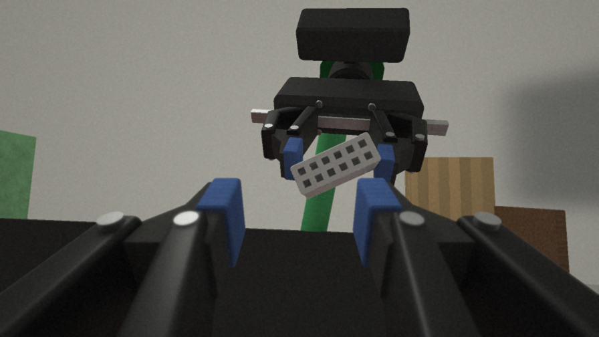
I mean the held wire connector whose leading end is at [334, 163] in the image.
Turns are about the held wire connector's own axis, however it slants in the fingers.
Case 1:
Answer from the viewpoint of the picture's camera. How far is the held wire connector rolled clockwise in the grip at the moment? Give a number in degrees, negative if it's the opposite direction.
-30
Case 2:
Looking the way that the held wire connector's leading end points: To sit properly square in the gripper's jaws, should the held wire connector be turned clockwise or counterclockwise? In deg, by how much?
Counterclockwise, 30 degrees
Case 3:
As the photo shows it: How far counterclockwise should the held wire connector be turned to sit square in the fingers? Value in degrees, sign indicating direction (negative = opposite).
-30
